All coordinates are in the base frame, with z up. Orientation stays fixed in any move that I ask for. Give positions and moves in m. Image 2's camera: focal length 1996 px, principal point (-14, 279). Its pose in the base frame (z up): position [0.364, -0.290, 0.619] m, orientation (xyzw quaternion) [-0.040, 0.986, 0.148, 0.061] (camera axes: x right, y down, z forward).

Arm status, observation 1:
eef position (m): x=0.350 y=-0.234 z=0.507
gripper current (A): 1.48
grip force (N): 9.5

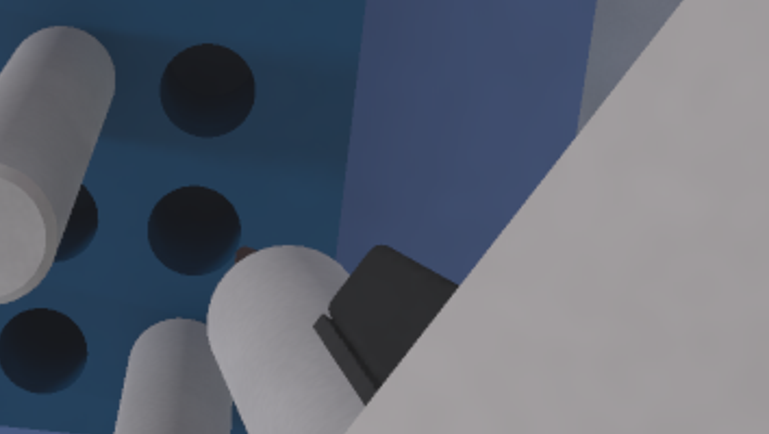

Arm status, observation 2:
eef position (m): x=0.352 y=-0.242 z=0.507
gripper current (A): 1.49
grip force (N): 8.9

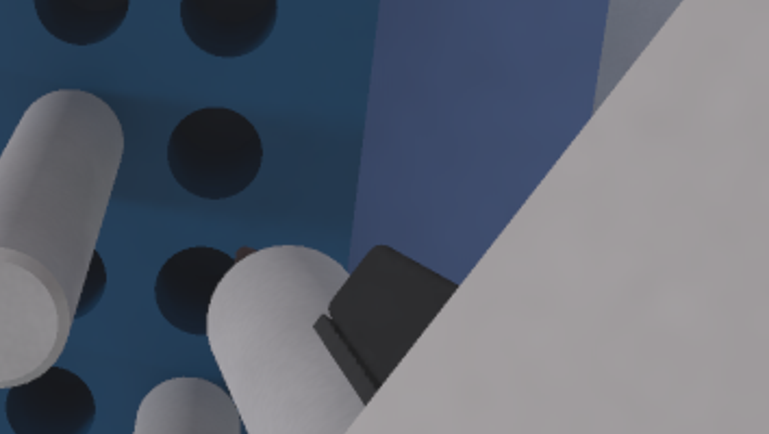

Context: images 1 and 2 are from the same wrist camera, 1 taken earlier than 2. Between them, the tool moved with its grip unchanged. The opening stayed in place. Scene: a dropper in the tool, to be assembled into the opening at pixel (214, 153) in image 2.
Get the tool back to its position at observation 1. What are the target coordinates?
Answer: x=0.350 y=-0.234 z=0.507

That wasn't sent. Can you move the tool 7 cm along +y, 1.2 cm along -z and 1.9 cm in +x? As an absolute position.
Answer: x=0.371 y=-0.172 z=0.495
